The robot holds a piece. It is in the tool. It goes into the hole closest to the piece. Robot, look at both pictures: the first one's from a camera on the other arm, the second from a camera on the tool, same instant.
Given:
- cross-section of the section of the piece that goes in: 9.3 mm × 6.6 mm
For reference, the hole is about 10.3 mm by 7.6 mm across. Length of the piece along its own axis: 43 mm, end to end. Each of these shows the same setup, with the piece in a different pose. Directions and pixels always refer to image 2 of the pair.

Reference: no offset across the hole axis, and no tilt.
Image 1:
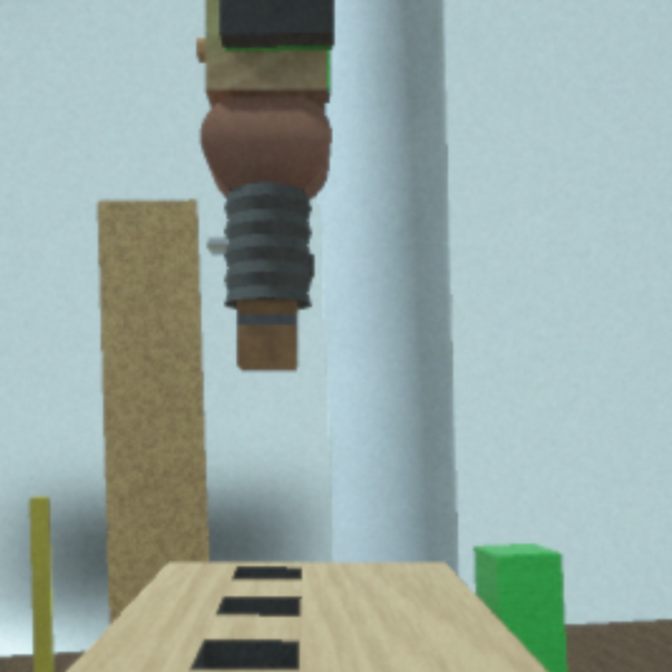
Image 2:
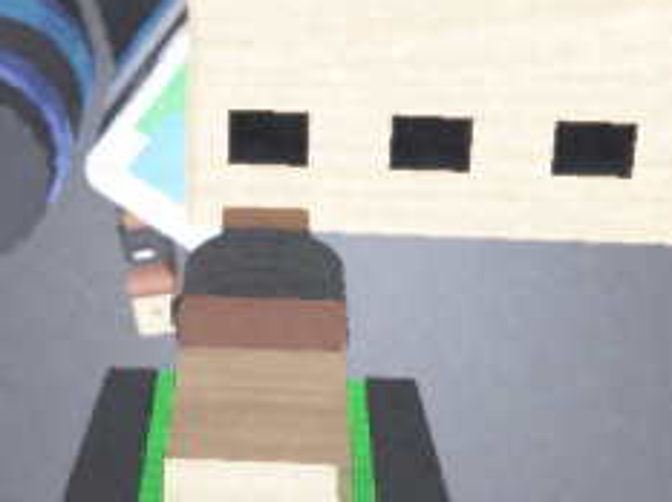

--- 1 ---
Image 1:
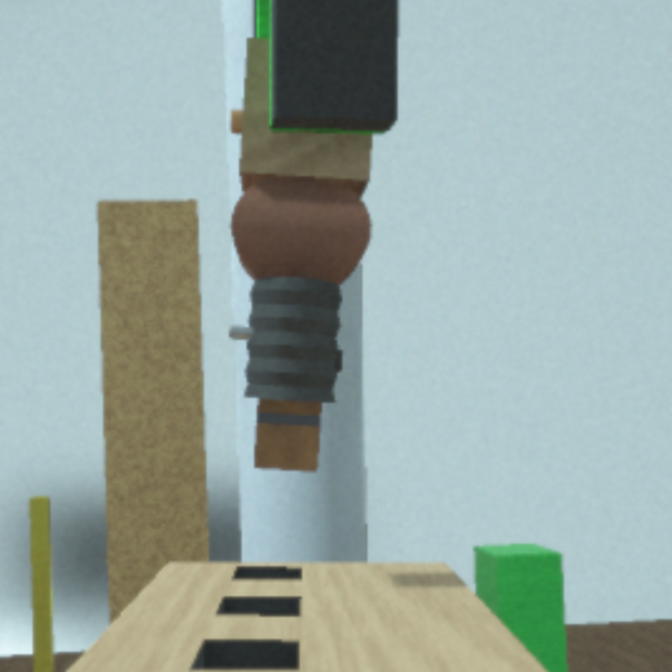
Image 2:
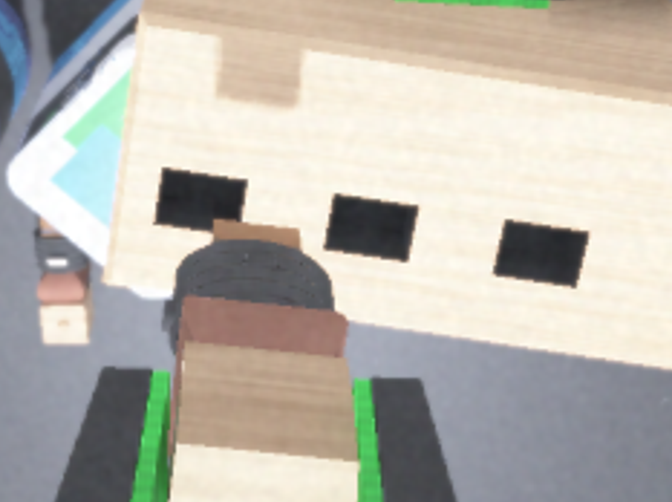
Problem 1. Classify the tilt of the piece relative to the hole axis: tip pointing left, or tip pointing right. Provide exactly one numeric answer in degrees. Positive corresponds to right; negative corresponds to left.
-1.7
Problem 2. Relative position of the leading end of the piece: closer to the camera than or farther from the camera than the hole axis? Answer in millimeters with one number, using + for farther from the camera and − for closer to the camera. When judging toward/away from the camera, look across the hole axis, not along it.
-1.6
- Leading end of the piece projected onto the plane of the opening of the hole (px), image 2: [255, 194]

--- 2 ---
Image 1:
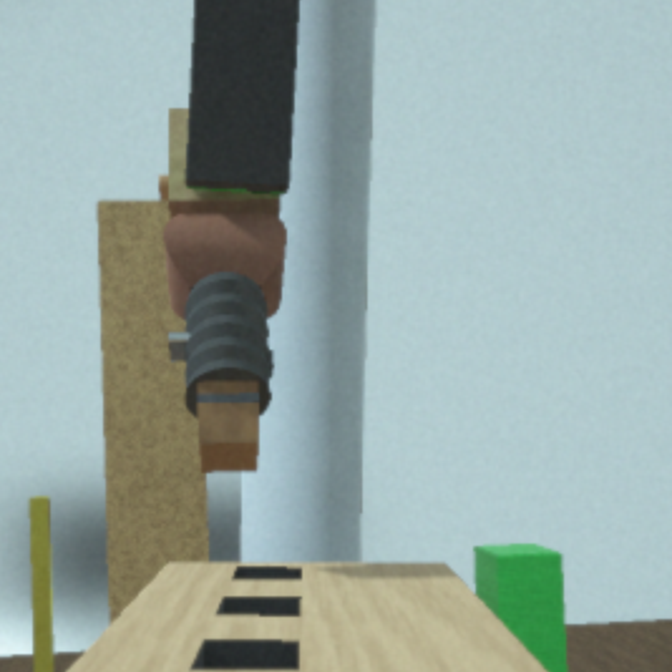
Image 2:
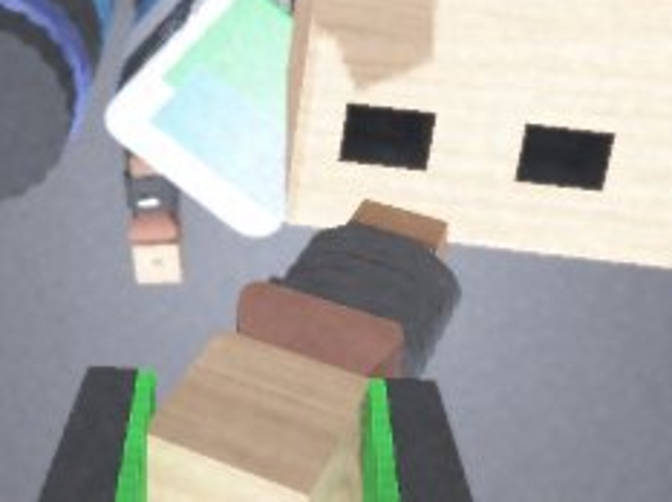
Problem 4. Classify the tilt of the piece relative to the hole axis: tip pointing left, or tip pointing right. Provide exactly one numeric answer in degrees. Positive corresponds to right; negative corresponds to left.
23.2
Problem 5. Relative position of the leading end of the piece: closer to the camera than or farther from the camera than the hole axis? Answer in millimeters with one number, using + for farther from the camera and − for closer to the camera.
4.5
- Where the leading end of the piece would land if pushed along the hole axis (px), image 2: [395, 171]
